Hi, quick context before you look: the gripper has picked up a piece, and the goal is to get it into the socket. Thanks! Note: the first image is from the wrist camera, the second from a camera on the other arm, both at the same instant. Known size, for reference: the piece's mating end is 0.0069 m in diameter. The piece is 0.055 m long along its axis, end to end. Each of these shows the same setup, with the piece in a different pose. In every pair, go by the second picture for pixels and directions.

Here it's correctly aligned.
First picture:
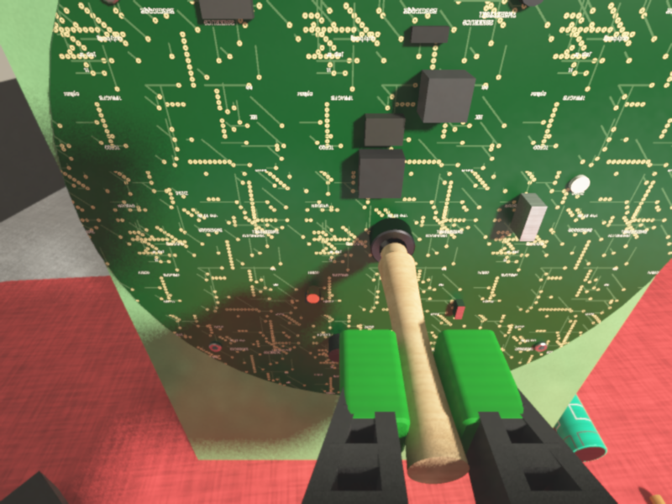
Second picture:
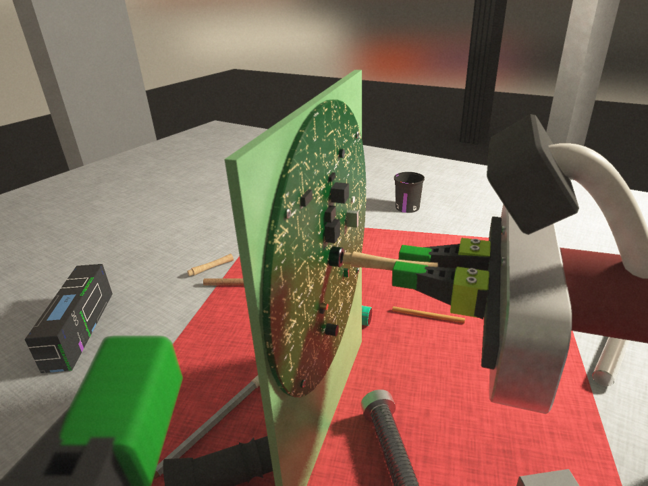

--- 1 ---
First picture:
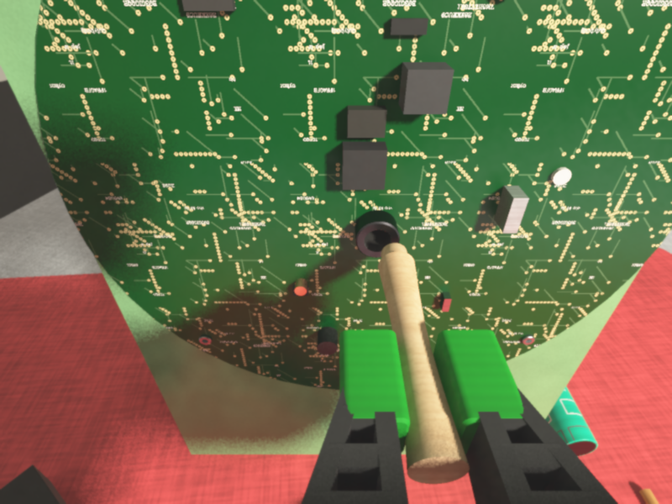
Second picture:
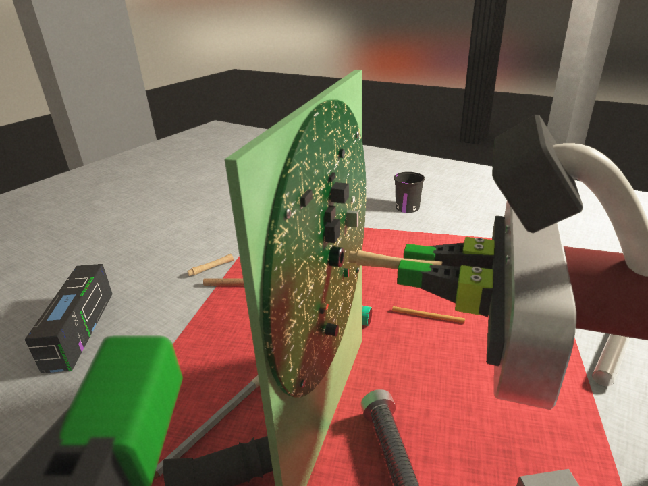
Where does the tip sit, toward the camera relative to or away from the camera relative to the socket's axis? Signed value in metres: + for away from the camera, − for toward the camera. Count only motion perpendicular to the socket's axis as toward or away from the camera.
+0.0040
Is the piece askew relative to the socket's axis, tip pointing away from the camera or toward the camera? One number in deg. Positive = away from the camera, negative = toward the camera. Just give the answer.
0
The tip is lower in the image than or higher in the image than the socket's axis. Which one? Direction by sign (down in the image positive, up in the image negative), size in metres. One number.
-0.0012
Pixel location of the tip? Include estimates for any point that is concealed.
(349, 256)
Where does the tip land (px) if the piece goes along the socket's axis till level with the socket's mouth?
(343, 255)

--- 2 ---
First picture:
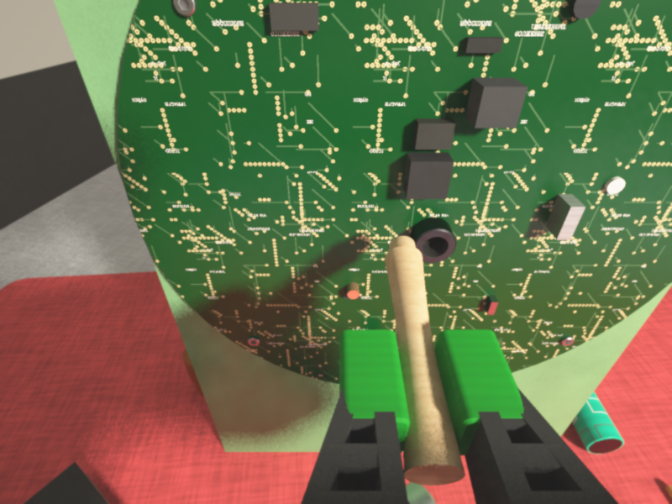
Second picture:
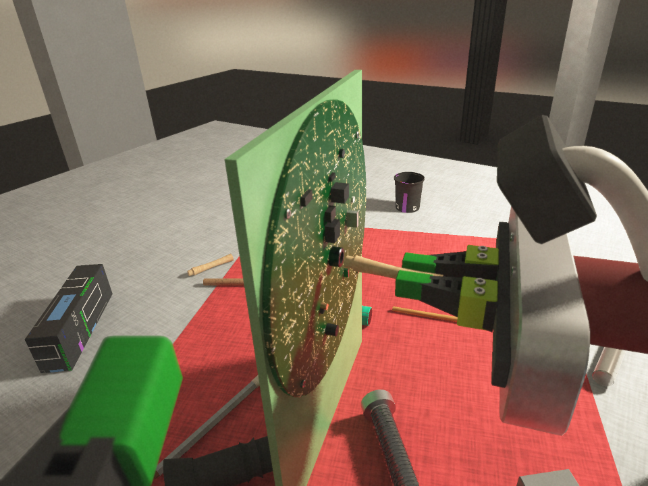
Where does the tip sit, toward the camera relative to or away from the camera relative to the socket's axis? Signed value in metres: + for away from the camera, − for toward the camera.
-0.0119
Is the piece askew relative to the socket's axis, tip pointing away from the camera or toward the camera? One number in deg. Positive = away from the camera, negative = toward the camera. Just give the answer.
0
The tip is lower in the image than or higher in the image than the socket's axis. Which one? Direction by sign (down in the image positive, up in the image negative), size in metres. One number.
+0.0018
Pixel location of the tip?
(345, 261)
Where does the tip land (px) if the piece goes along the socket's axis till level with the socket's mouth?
(336, 259)

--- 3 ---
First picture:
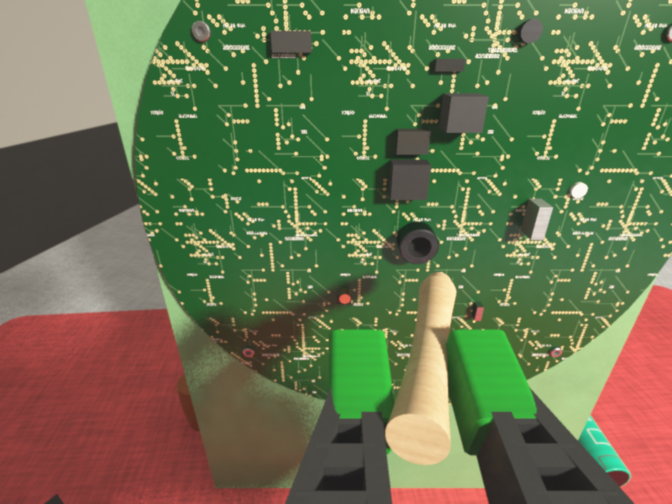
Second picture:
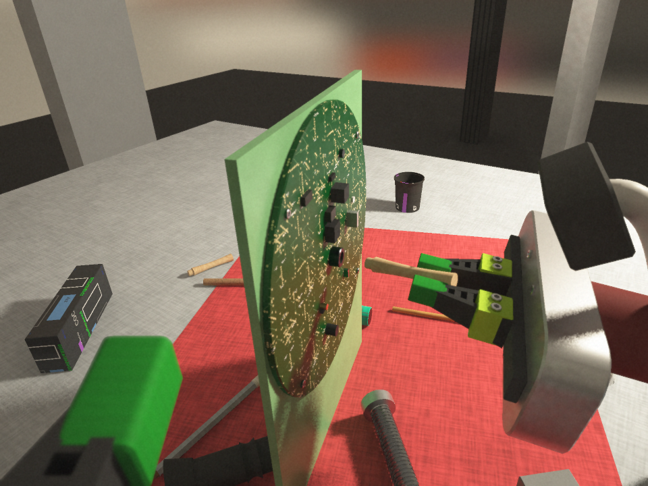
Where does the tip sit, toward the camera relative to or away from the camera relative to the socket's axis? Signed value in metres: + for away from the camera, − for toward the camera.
+0.0038
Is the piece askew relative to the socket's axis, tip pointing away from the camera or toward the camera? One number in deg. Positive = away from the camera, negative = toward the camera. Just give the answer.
+19
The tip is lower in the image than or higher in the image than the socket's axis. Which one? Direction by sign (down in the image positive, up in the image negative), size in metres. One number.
+0.0010
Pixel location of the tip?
(367, 262)
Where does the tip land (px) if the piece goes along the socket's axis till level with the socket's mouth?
(343, 259)

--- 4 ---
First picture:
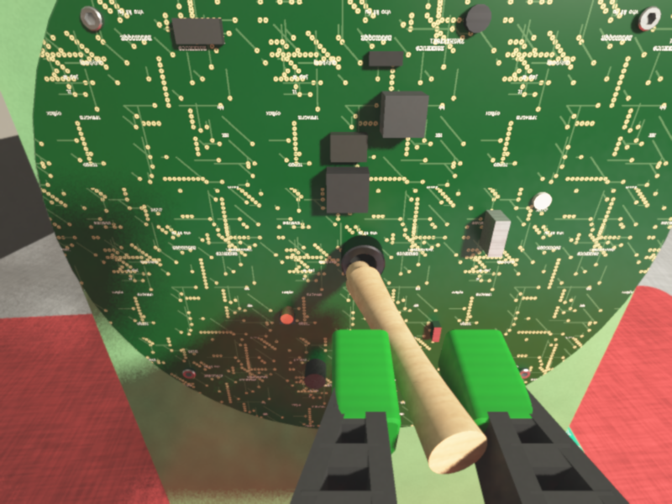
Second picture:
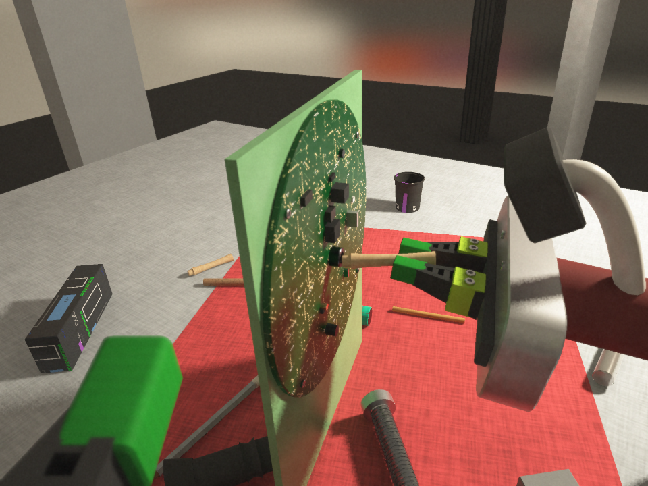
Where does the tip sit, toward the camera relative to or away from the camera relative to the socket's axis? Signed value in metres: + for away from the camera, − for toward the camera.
-0.0004
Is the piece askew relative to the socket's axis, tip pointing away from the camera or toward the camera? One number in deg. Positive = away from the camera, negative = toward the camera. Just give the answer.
-9
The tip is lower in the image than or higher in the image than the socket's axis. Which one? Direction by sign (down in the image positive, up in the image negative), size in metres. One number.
+0.0022
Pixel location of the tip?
(342, 261)
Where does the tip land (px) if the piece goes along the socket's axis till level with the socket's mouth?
(341, 261)

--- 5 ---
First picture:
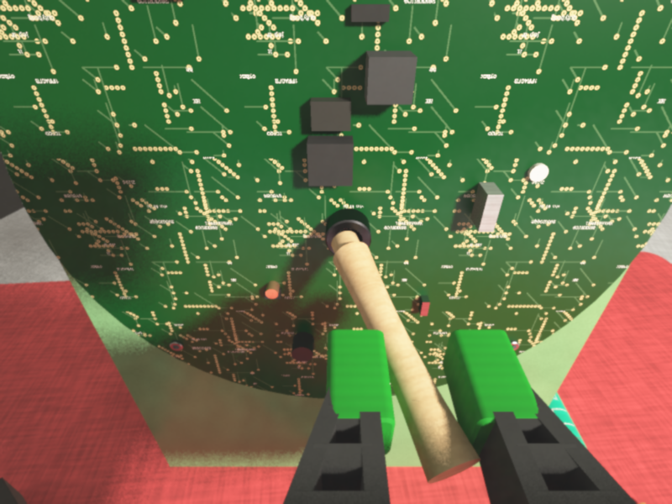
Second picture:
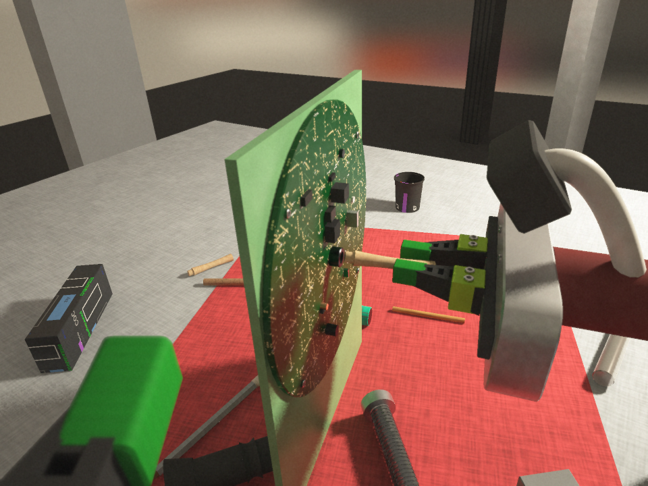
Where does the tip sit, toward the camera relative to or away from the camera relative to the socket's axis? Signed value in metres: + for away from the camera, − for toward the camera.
-0.0020
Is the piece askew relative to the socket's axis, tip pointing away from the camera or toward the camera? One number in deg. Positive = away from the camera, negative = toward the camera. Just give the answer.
-22
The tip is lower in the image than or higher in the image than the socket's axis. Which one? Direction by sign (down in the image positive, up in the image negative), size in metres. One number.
-0.0007
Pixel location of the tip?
(344, 256)
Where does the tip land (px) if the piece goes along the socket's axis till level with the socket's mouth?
(341, 256)
